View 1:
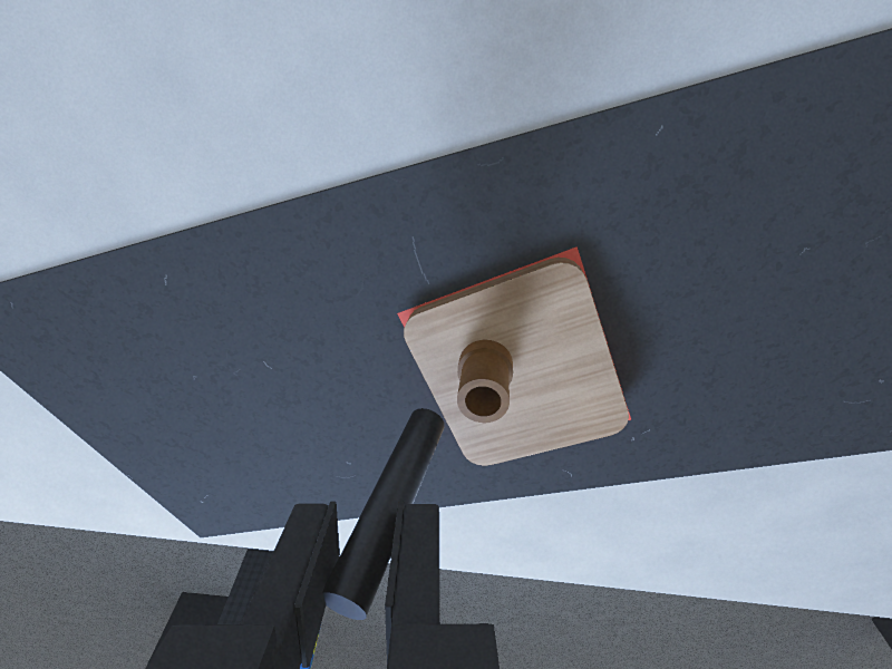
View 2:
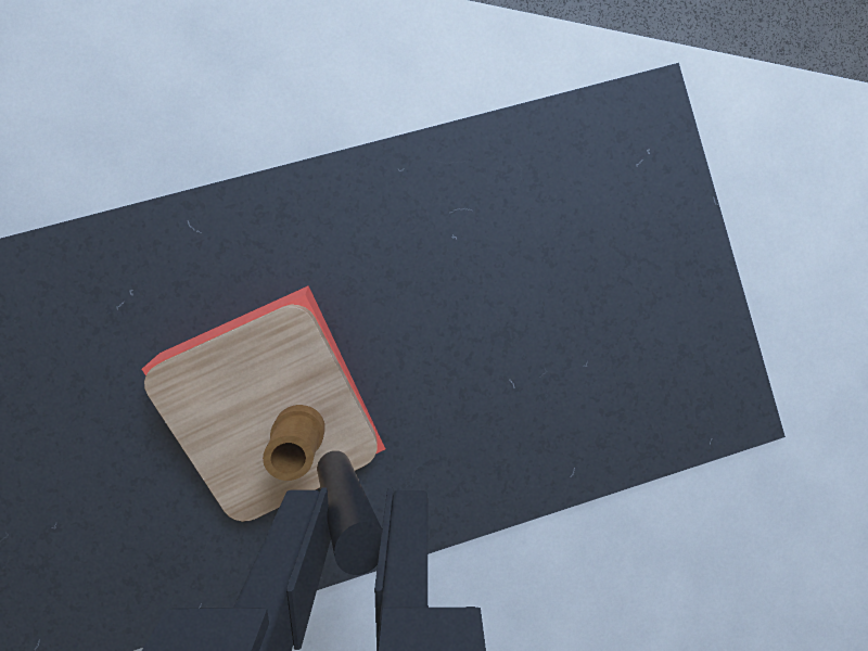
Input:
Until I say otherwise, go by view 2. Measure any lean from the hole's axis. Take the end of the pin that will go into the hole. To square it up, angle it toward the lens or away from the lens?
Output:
Toward the lens
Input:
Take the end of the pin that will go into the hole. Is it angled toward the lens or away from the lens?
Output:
Away from the lens
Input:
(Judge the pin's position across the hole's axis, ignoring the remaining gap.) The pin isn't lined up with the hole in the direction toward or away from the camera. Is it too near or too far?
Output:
Too near
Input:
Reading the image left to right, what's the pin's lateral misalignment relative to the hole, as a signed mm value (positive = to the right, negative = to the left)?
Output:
+20 mm
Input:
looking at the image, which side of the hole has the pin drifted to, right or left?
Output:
right
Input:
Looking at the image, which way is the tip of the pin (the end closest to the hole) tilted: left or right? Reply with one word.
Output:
left
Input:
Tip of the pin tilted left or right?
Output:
Left
